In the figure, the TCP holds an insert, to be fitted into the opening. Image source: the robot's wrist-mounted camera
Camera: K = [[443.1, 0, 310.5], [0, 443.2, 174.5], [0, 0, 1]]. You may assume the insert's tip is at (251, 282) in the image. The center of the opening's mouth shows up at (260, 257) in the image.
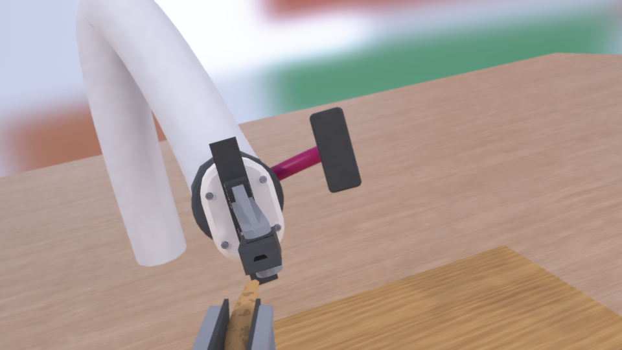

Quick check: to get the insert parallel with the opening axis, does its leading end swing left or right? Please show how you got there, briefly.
Leading end at (251, 282)
30 mm back along its center line: (239, 333)
If it were straight, that would be at (245, 321)
The difference has a component of 4.8 px left
At about 3.53 px/mm, that's 4.8 / 3.53 = 1.4 mm
Its tail end leans asin(1.4 / 30) = 3° that way, so its leading end points right
Answer: Left
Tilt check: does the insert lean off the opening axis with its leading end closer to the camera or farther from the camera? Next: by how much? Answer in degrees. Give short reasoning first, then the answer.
Leading end at (251, 282)
30 mm back along its center line: (239, 333)
If it were straight, that would be at (245, 321)
The difference has a component of 13.3 px farther from the camera
At about 3.33 px/mm, that's 13.3 / 3.33 = 4.0 mm
Its tail end leans asin(4.0 / 30) = 8° that way, so its leading end points closer to the camera
Answer: Closer, 8°
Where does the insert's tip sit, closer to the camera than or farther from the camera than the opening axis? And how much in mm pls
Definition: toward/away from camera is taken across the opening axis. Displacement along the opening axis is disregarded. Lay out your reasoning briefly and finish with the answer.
Leading end at (251, 282), opening at (260, 257)
Gap along the axis ≈ 28.7 mm
Pushed straight in, it lands at (255, 257)
Its miss has a component of 0.2 px closer to the camera
Scale that way ≈ 2.33 px/mm
Offset = 0.2 / 2.33 = 0.1 mm
Answer: Closer, 0.1 mm
